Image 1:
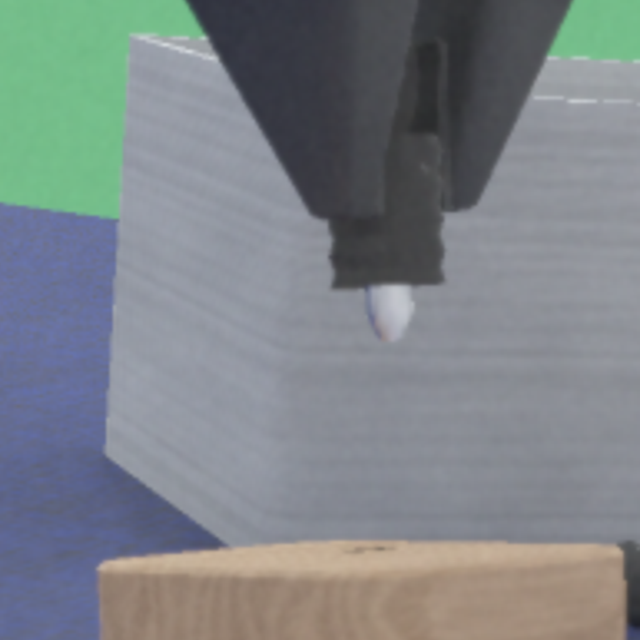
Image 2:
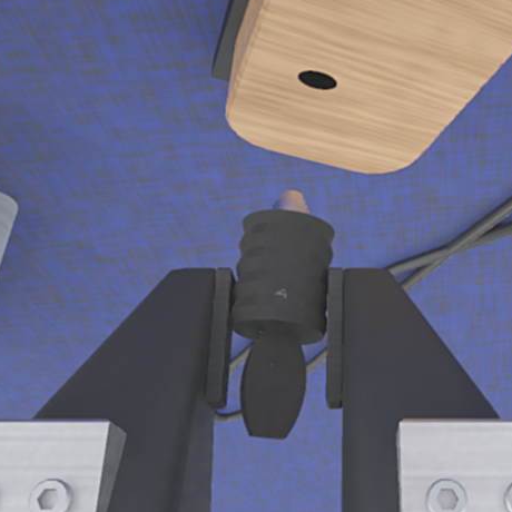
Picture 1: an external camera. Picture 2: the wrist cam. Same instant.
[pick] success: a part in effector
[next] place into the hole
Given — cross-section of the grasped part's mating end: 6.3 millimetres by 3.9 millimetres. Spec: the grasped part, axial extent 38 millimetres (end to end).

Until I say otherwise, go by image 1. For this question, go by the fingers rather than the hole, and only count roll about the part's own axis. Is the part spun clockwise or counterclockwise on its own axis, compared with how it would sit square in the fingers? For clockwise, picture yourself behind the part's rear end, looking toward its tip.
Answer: clockwise

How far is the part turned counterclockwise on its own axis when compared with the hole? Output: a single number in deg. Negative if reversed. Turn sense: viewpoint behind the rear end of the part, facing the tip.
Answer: +1

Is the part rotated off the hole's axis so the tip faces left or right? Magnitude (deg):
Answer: 0 degrees

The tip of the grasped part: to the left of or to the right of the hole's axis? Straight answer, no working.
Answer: right

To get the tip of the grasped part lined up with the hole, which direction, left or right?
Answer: left

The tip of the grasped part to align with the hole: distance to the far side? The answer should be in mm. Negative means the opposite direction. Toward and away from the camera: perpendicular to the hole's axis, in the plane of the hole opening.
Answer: 0

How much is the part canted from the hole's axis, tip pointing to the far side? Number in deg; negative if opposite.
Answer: 0
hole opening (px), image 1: (370, 549)
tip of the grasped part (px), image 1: (390, 341)
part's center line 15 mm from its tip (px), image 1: (385, 209)
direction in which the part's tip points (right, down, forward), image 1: [0.05, 0.98, 0.21]
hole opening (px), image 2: (317, 80)
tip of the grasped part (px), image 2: (292, 193)
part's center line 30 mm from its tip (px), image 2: (273, 381)
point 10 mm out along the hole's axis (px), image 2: (313, 128)
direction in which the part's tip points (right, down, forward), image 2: [0.05, -0.92, 0.39]
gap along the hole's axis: 24 mm
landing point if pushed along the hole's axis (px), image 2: (305, 69)
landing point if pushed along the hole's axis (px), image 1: (398, 548)

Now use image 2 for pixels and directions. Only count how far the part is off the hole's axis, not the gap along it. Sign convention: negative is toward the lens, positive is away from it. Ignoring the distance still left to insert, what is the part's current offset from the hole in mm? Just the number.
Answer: -3
